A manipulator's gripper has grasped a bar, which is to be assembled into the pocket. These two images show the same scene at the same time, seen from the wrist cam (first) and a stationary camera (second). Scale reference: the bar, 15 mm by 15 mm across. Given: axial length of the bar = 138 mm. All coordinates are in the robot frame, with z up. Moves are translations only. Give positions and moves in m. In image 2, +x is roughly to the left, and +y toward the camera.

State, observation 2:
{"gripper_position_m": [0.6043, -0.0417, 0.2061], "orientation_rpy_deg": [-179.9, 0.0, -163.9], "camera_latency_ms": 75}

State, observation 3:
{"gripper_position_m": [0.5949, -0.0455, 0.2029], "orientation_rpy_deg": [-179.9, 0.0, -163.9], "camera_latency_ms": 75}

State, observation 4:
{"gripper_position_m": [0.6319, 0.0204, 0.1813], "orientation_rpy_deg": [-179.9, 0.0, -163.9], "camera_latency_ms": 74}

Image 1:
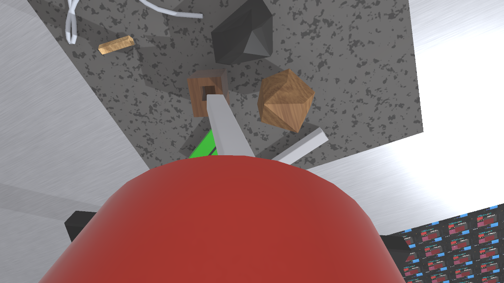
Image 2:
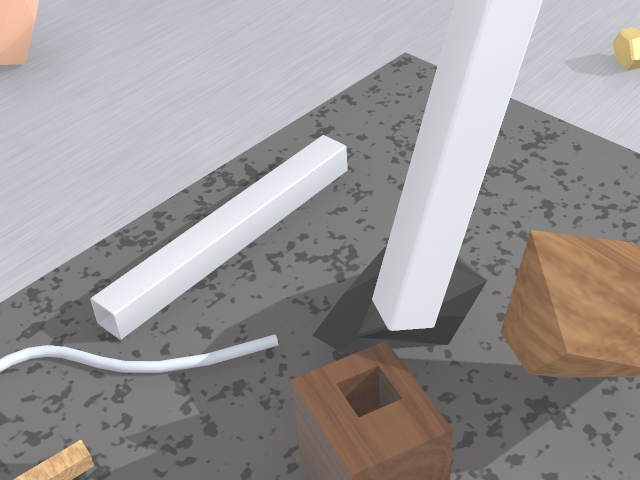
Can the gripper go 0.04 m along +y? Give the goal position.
[0.6319, 0.0604, 0.1813]
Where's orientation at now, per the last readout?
[-179.9, 0.0, -163.9]
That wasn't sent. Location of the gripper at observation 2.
[0.6043, -0.0417, 0.2061]
